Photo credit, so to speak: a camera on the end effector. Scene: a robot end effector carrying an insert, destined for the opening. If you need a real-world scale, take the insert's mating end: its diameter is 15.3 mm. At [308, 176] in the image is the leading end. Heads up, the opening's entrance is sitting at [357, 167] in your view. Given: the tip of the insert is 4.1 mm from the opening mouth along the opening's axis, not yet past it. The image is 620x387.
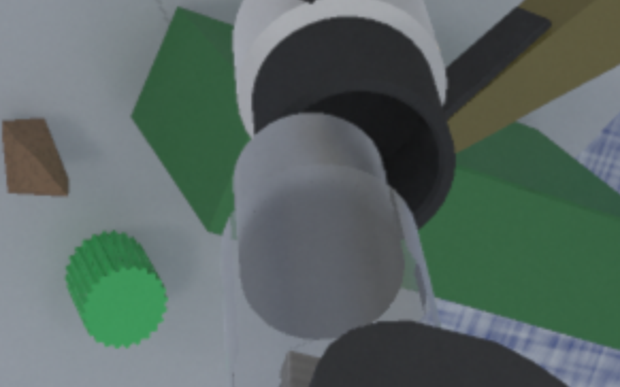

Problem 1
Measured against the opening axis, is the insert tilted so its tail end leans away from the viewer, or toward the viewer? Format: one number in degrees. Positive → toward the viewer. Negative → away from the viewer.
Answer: 1

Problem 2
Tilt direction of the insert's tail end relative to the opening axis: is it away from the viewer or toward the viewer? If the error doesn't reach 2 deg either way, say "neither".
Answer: neither

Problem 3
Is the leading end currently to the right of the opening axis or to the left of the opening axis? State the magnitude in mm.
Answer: left, 5.2 mm

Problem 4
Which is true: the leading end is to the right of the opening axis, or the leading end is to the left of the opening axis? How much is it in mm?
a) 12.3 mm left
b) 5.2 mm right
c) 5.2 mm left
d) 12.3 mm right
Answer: c

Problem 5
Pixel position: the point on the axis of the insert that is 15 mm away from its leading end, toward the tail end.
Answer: [321, 263]

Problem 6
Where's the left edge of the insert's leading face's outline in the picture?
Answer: [237, 188]

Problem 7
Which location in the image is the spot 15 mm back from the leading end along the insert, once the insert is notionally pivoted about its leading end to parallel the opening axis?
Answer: [320, 265]

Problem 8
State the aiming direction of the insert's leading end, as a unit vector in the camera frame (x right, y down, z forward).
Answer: [-0.06, -0.31, 0.95]

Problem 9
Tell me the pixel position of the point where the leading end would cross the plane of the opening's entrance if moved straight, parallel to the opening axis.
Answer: [305, 154]

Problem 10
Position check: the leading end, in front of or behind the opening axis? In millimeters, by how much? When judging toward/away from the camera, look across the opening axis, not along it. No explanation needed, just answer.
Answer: in front, 2.6 mm

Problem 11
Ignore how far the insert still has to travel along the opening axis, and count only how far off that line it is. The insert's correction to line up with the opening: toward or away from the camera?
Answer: Away

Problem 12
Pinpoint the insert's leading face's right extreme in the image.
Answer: [378, 164]
